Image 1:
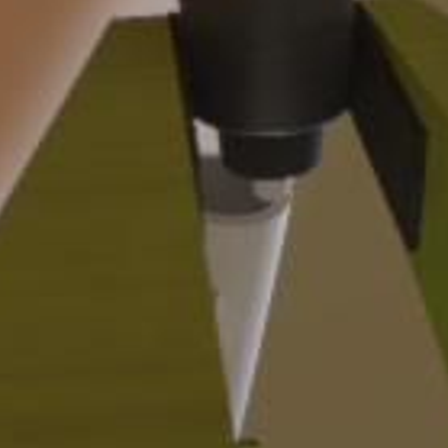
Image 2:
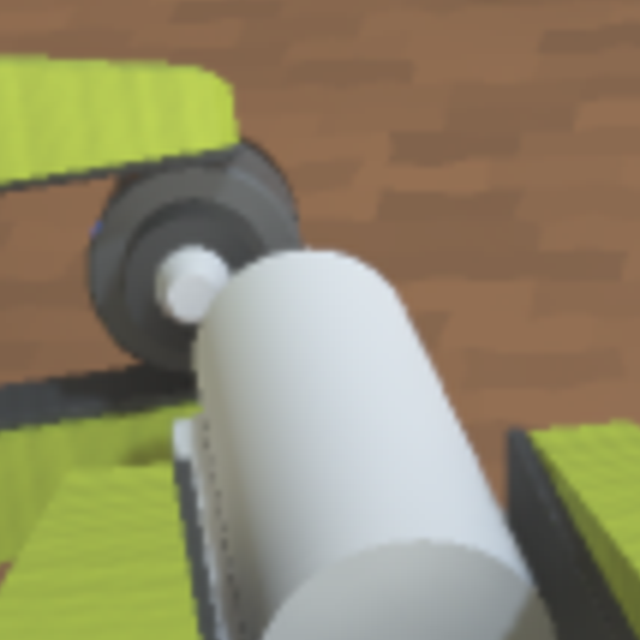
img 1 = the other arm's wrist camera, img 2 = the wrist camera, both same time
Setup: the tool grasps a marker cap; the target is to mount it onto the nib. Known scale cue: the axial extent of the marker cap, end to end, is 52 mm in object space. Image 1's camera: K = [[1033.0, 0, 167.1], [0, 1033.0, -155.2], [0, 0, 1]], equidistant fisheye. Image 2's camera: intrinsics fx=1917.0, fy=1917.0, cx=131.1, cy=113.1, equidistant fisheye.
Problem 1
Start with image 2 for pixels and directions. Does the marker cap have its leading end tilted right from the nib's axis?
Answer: no
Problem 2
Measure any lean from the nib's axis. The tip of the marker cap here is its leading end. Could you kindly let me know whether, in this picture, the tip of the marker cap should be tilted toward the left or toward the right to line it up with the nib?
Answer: The tip should be tilted toward the right.
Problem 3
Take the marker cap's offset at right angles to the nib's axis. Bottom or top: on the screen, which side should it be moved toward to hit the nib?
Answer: top
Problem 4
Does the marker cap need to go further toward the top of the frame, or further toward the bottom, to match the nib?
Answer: Further toward the top
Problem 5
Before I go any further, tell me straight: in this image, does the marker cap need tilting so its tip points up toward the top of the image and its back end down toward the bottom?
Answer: No
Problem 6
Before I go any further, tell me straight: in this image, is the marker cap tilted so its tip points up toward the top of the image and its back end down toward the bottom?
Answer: Yes
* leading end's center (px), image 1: [223, 185]
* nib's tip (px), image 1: [272, 193]
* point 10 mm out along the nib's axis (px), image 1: [274, 259]
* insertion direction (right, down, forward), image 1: [-0.06, -0.99, -0.16]
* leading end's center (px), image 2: [302, 351]
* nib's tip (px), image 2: [192, 296]
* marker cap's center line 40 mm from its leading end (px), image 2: [375, 578]
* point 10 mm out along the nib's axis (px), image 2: [189, 319]
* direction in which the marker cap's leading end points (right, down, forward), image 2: [-0.04, -0.26, 0.97]
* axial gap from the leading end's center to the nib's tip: 3.0 mm
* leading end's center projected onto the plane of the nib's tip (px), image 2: [301, 344]
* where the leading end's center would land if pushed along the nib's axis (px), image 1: [222, 165]
